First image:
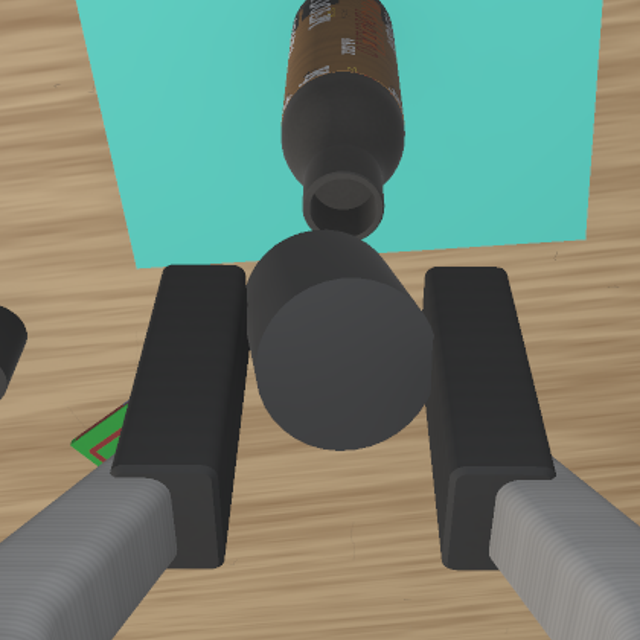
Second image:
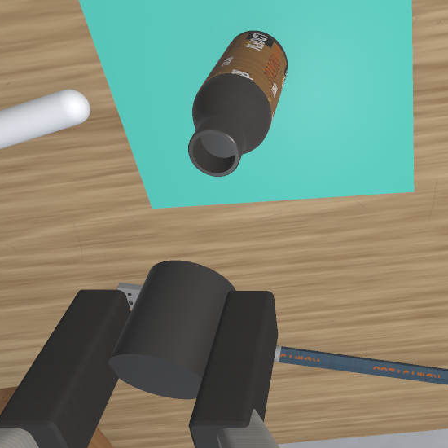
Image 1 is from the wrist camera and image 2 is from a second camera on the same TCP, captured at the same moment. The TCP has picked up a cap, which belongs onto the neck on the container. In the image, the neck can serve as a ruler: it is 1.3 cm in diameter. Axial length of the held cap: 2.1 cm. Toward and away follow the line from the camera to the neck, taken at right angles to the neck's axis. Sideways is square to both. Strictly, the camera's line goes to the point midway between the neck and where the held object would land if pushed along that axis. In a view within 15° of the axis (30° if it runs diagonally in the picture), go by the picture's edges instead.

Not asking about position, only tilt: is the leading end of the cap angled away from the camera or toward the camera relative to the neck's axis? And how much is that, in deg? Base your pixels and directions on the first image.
Away, 17 deg

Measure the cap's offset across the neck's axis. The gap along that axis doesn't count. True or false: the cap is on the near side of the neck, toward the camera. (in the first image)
True

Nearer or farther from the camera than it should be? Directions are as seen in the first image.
nearer

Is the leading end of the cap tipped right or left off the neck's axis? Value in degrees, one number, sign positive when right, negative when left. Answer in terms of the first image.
-8

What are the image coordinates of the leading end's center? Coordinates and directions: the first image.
x=320, y=304

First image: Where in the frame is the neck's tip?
x=343, y=208

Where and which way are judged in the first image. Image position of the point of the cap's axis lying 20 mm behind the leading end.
x=346, y=363

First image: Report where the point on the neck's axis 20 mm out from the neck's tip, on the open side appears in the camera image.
x=343, y=277

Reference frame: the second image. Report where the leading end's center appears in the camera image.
x=194, y=287

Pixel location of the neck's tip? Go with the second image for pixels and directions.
x=213, y=153

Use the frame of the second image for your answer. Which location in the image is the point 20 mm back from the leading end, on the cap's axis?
x=160, y=373

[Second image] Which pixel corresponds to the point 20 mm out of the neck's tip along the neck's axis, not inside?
x=195, y=191

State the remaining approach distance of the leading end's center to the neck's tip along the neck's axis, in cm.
4.18 cm

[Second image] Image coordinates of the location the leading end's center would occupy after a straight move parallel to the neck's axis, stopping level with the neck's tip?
x=230, y=190

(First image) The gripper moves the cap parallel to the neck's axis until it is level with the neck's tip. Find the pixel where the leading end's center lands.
x=324, y=149
